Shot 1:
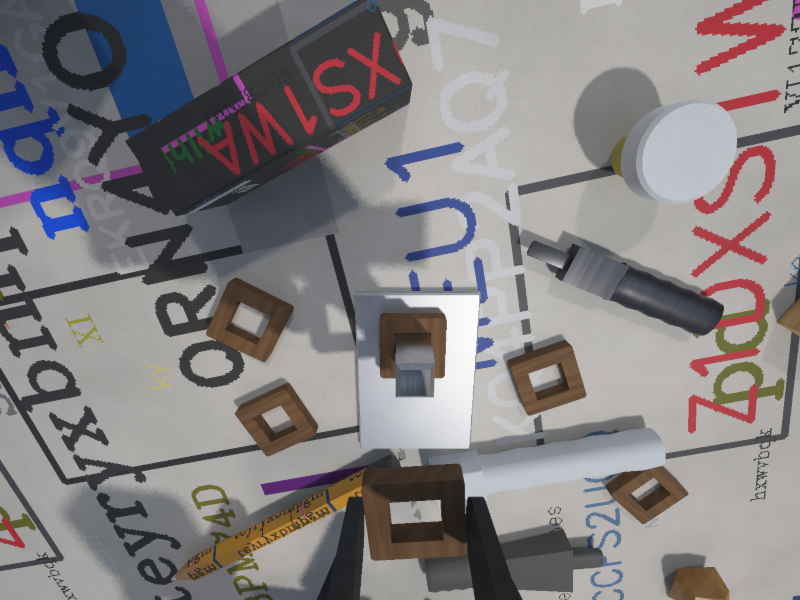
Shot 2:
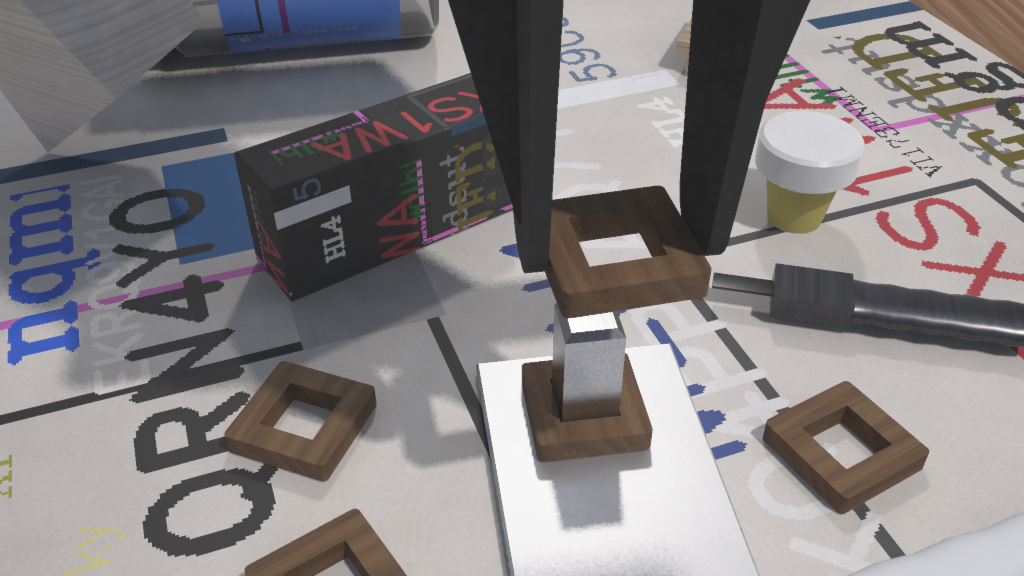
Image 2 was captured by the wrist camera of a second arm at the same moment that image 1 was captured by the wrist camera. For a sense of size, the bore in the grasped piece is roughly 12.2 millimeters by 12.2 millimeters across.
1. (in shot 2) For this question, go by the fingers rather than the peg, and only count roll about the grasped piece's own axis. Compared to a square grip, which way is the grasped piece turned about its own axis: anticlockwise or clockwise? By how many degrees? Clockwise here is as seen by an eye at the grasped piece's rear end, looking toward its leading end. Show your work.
Across its leading end, its midline runs from [544, 272] to [683, 251]
Square in the fingers, that would run from [543, 268] to [685, 255]
So it's rolled about 4° anticlockwise
Final answer: 4° anticlockwise
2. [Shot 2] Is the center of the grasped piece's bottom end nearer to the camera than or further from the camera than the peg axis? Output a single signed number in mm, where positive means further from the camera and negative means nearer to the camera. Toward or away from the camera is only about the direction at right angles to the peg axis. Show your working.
Shot 2: leading end at [614, 261], peg at [590, 314]
Shot 1: leading end at [415, 503], peg at [415, 383]
Let g be the gap along the axis, d the offset away from shot 2's camera, and s the offset to the right in shot 2
s ≈ 3.6 mm
In shot 2 it looks 8.5 mm out along the axis: 0.75 g + 0.67 d - 0.01 s = 8.5
In shot 1 it looks 28.1 mm out along the axis: 0.51 g - 0.81 d + 0.28 s = 28.1
Solving: g = 26.4 mm, d = -16.8 mm
Final answer: -16.8
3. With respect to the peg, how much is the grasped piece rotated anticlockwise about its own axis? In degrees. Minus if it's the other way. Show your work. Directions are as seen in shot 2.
Across its leading end, its midline runs from [544, 272] to [683, 251]
Matched to the peg, that would run from [543, 268] to [685, 255]
So it's rolled about 4° anticlockwise
Final answer: 4
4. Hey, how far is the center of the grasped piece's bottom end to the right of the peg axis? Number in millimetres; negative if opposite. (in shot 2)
3.6
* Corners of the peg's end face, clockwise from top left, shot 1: [400, 369], [430, 369], [429, 395], [400, 395]
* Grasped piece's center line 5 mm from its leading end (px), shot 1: [415, 521]
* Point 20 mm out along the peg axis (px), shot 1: [418, 426]
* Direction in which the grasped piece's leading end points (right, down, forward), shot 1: [0.00, -0.32, 0.95]
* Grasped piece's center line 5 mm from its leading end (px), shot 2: [616, 236]
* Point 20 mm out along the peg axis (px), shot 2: [595, 229]
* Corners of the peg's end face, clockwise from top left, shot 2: [563, 302], [607, 297], [617, 327], [571, 332]
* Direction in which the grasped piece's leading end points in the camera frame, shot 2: [0.00, 0.75, 0.66]
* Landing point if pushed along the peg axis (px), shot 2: [605, 380]
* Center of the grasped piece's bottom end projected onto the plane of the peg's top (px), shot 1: [411, 432]
